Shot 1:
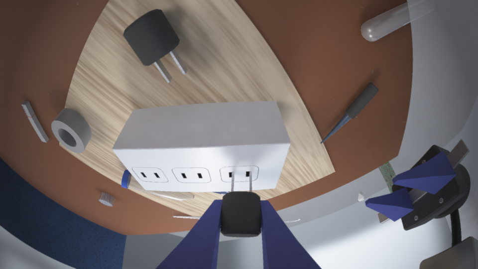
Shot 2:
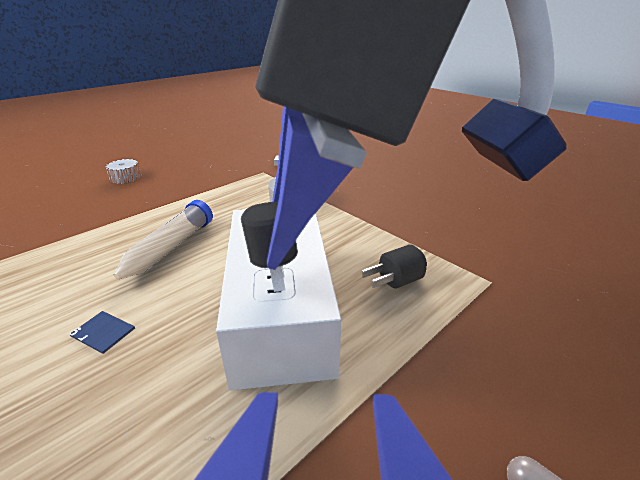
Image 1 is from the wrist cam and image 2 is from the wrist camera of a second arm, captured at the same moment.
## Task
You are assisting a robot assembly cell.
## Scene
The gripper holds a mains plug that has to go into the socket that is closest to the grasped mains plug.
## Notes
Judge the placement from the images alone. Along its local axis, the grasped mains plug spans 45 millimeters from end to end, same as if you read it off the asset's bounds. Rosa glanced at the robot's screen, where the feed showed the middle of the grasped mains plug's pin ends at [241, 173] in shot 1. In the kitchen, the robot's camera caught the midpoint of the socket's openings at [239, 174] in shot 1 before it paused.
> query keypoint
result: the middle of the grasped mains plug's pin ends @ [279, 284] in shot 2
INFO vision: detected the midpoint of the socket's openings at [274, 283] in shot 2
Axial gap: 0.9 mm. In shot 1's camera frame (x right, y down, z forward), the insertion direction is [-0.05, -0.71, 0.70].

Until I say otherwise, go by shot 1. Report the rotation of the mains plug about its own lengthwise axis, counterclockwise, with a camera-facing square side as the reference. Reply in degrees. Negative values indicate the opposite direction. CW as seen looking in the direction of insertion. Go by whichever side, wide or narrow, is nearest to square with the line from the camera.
0
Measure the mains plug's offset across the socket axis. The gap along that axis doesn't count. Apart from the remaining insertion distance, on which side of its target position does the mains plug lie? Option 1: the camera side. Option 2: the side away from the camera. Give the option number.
1
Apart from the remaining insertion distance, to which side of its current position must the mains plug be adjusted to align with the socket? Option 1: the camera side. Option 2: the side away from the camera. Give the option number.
2
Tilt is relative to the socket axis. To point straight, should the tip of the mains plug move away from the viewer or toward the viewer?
away
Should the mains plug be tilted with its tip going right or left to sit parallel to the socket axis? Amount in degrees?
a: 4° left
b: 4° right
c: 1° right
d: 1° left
a
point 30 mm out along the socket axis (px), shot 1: [241, 212]
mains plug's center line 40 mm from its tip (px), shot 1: [240, 227]
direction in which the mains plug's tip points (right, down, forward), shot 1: [0.02, -0.77, 0.64]
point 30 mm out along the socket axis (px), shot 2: [270, 239]
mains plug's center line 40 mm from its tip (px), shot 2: [267, 220]
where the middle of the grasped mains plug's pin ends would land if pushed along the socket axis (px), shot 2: [279, 285]
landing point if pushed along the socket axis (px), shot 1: [241, 172]
